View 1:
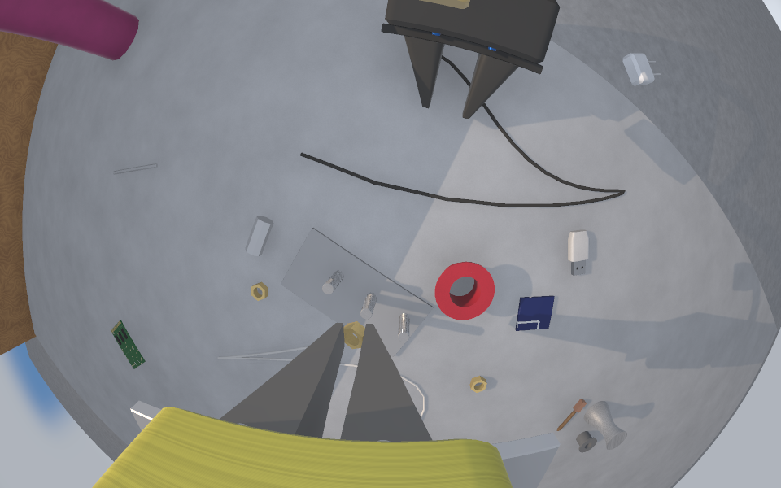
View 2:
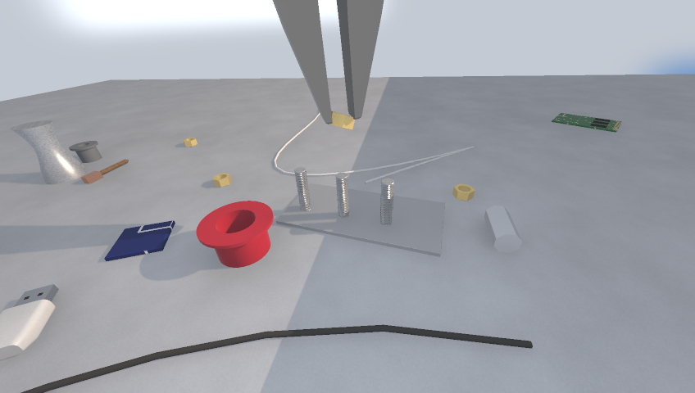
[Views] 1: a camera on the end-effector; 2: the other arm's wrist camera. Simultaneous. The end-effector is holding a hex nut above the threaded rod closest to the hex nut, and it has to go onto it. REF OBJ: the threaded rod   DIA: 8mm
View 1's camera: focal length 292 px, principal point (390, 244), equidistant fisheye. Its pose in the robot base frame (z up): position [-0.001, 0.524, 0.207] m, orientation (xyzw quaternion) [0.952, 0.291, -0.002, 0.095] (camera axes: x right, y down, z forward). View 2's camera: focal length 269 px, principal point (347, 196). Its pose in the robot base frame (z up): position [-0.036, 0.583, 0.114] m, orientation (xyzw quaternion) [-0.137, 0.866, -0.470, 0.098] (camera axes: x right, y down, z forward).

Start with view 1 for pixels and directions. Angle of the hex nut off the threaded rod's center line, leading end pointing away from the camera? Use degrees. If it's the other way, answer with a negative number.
-16.6

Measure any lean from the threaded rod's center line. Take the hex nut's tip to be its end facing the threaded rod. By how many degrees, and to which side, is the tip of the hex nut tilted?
15.8° to the right

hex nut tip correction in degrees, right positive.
-15.8

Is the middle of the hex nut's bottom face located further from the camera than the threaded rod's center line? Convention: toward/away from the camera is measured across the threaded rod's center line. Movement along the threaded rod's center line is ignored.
No

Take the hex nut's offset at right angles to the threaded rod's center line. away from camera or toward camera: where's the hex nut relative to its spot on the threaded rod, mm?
toward camera, 3.6 mm

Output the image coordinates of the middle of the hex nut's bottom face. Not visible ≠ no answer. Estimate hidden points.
(358, 331)

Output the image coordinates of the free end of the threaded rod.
(366, 314)

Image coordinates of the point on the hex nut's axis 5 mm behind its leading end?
(353, 337)

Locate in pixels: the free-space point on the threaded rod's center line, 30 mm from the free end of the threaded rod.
(358, 335)

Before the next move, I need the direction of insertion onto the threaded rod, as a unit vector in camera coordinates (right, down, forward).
[0.06, -0.18, 0.98]

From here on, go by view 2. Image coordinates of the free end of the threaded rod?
(341, 175)

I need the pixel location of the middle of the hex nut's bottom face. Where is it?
(339, 126)

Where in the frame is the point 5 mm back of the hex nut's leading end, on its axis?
(342, 117)

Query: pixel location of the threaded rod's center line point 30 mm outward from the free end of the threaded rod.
(338, 128)

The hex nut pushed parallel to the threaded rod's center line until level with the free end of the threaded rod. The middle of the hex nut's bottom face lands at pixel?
(342, 177)

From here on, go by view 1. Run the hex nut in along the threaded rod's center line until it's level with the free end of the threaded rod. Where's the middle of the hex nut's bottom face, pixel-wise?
(366, 308)

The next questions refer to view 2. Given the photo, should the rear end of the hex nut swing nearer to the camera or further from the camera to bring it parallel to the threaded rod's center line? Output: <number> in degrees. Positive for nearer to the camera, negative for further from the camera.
14.6

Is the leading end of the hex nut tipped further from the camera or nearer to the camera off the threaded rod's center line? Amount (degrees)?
14.6° nearer
